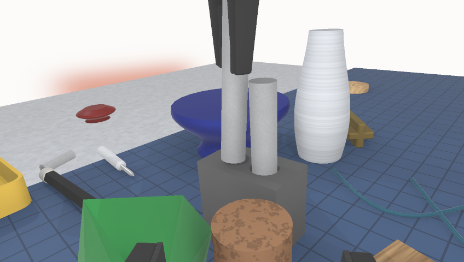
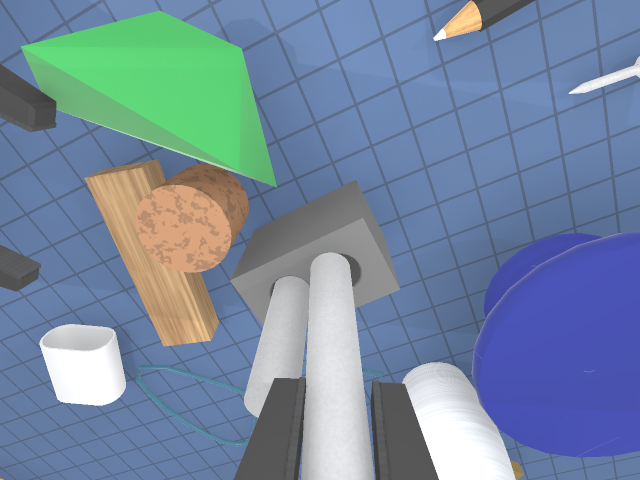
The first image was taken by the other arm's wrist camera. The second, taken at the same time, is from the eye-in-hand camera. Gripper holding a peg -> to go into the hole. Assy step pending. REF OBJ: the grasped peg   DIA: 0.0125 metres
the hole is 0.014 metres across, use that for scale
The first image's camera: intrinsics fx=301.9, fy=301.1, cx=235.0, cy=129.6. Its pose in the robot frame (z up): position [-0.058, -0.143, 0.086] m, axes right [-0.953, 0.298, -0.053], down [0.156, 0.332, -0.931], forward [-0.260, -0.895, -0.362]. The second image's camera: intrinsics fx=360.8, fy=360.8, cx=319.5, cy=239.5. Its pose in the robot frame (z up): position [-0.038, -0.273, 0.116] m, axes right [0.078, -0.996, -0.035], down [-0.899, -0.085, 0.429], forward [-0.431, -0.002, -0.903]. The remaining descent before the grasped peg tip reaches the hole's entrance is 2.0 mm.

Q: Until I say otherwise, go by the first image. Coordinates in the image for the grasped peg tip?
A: (233, 158)
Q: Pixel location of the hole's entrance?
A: (236, 158)
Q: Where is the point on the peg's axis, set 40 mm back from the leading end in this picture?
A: (234, 80)
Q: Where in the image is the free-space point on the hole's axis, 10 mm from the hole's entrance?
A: (235, 141)
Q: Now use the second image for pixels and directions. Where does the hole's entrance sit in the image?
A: (339, 273)
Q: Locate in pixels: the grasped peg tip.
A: (330, 269)
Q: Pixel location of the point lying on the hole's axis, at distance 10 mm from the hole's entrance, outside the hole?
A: (339, 290)
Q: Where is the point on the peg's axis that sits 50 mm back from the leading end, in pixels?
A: (335, 416)
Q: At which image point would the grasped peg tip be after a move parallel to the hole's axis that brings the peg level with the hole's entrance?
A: (330, 266)
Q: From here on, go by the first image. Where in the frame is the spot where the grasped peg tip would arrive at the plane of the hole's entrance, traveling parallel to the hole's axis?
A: (233, 162)
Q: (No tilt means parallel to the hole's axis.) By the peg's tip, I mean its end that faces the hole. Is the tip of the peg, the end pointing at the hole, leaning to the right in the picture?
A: No
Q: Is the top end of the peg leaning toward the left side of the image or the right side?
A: Right side
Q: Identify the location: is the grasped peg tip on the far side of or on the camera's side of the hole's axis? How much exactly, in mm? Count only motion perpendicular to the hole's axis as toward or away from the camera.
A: Camera's side, 3.7 mm
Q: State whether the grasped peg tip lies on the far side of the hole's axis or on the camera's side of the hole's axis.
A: Camera's side
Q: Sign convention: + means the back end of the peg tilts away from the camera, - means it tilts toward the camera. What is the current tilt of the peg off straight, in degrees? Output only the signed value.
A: +4
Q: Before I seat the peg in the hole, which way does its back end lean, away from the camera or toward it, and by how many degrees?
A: Away from the camera, by 4 degrees.
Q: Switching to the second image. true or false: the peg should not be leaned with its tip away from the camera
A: false
